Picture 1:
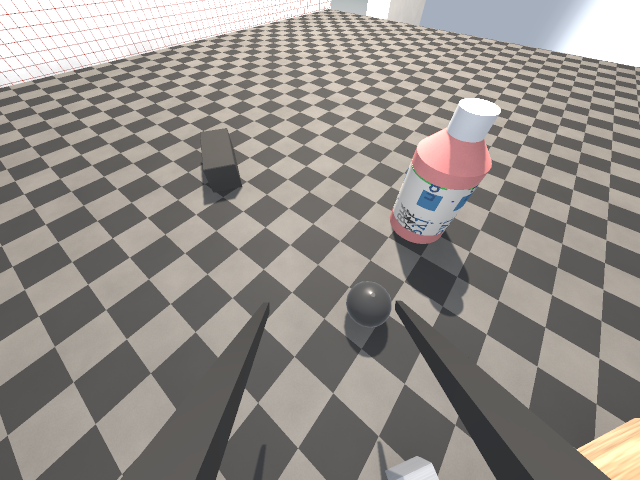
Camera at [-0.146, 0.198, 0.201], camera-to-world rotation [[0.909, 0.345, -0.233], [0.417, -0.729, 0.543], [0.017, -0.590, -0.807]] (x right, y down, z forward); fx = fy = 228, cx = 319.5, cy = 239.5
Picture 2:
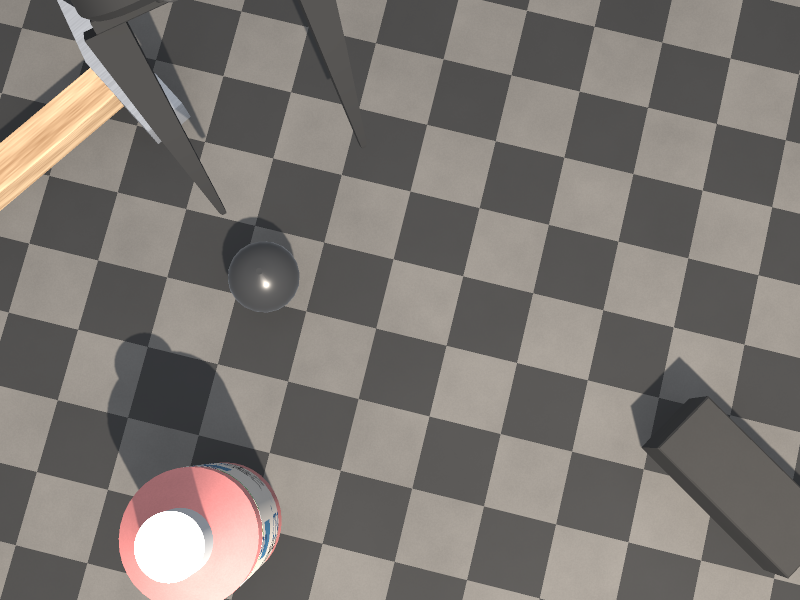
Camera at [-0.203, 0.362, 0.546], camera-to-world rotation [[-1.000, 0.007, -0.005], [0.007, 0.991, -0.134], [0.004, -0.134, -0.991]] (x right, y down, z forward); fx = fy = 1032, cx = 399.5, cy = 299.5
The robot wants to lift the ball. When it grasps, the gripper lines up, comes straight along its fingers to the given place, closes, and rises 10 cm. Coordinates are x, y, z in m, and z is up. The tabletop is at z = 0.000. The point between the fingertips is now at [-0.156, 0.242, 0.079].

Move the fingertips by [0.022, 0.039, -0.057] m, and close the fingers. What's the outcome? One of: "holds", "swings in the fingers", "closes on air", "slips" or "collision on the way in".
holds

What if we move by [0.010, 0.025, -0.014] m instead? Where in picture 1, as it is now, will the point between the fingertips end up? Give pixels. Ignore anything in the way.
[360, 285]

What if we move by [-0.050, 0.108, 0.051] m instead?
[330, 107]

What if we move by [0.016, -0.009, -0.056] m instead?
[342, 354]
